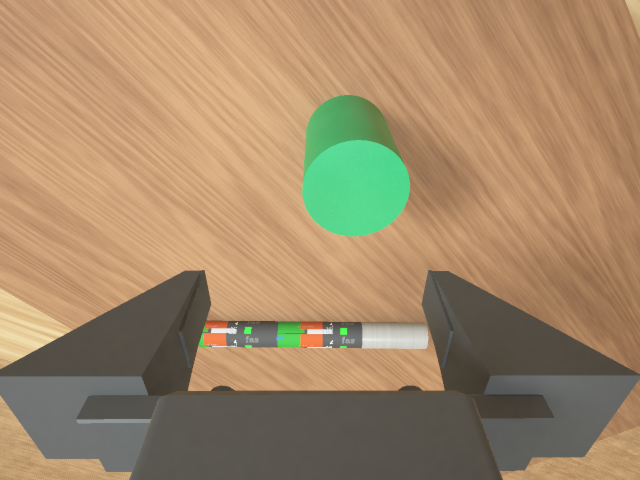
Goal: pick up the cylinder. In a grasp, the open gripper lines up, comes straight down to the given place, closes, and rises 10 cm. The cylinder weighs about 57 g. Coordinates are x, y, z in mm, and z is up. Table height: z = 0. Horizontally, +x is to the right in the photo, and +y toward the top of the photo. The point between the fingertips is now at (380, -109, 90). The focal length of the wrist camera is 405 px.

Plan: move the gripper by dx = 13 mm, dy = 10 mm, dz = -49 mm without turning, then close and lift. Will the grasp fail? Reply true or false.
false

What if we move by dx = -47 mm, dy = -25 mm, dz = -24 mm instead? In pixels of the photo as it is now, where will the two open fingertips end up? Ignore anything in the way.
(109, 294) and (279, 294)

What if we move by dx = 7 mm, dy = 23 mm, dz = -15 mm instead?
(230, 198) and (447, 198)

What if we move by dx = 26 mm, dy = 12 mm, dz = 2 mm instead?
(291, 259) and (521, 259)

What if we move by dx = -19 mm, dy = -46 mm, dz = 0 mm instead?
(175, 383) and (354, 382)
